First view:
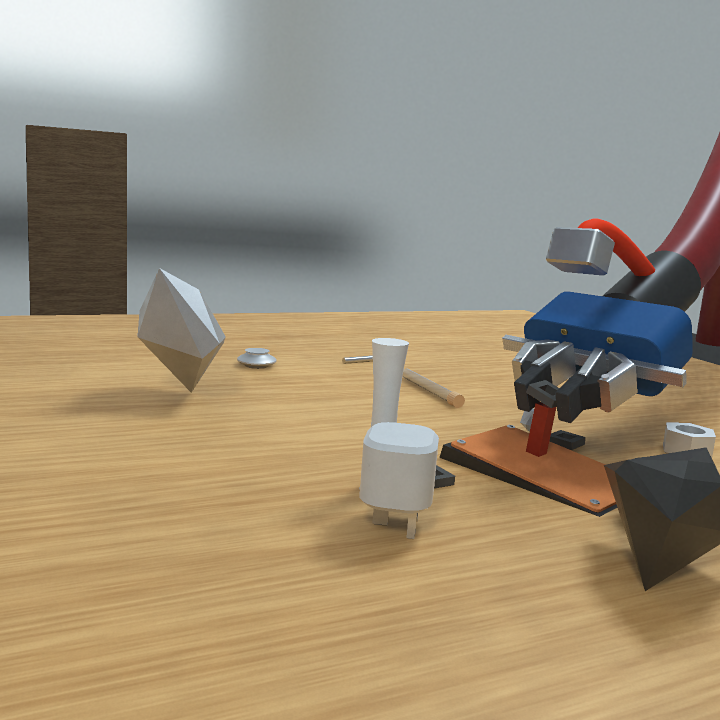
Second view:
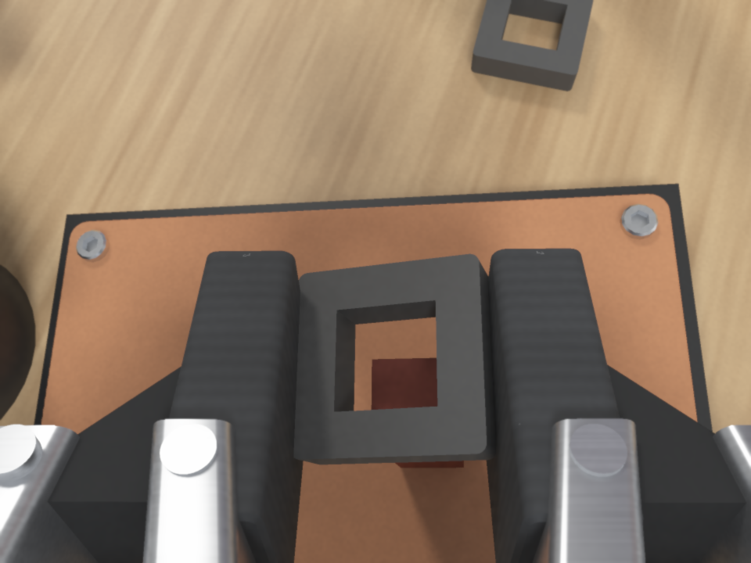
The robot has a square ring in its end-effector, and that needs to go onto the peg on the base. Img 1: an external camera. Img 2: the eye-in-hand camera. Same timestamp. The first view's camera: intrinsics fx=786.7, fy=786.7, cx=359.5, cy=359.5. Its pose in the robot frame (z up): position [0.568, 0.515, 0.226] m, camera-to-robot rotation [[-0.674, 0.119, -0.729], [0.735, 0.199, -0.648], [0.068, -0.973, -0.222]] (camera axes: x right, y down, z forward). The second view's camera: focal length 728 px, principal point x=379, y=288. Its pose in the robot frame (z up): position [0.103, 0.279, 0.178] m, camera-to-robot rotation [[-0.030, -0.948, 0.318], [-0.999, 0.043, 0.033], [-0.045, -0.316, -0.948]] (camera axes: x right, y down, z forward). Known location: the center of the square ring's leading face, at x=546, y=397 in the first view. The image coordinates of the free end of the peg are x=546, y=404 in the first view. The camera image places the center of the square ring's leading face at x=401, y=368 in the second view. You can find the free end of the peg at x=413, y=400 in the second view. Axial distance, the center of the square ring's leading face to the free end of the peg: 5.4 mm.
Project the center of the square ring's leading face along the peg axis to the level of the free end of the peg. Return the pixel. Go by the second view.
x=406, y=377

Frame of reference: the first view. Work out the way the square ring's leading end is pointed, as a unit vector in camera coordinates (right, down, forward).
[-0.25, 0.87, 0.41]

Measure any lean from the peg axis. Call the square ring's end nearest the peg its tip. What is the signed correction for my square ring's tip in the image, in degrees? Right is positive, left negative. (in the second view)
-11°

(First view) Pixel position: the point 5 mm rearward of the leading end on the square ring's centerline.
x=549, y=391

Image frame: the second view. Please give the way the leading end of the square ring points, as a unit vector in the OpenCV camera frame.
[0.32, 0.32, 0.89]

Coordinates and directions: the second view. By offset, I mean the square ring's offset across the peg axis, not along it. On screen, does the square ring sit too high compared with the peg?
Yes

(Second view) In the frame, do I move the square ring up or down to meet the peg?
down

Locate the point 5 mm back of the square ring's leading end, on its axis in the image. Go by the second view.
x=387, y=357

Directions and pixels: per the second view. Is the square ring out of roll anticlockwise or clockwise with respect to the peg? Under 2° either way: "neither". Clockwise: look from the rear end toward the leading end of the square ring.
neither

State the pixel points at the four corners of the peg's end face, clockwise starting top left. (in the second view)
x=371, y=359, x=455, y=357, x=457, y=443, x=370, y=443

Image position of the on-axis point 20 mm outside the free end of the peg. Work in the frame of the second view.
x=394, y=362

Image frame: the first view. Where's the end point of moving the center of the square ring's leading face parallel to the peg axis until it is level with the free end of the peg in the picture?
x=545, y=405
